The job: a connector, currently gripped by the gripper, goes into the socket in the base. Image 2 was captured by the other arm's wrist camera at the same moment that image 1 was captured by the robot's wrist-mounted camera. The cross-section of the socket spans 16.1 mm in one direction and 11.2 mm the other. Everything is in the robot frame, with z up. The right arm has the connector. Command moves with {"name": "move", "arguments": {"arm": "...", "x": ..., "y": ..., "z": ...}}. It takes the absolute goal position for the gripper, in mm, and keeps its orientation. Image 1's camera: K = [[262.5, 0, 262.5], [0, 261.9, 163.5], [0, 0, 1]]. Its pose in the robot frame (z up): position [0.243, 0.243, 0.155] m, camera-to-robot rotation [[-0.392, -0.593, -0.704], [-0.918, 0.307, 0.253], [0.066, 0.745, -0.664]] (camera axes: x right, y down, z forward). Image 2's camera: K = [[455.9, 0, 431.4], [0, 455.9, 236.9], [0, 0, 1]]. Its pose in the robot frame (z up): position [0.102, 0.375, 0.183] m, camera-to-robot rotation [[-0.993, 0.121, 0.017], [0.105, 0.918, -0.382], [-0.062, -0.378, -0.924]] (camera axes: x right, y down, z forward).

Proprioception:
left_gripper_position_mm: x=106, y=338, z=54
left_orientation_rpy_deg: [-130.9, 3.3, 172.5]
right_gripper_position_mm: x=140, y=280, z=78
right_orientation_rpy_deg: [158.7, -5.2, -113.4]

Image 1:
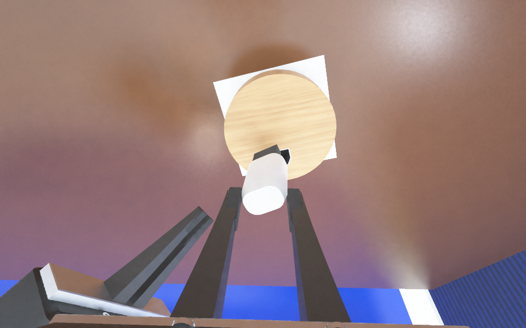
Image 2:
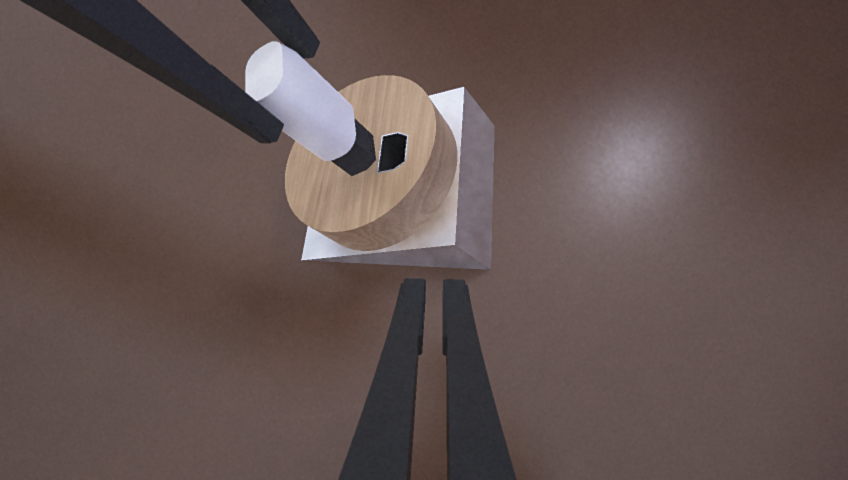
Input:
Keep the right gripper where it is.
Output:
{"name": "move", "arguments": {"arm": "right", "x": 140, "y": 280, "z": 78}}
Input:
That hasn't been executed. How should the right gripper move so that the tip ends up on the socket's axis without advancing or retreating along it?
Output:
{"name": "move", "arguments": {"arm": "right", "x": 132, "y": 277, "z": 81}}
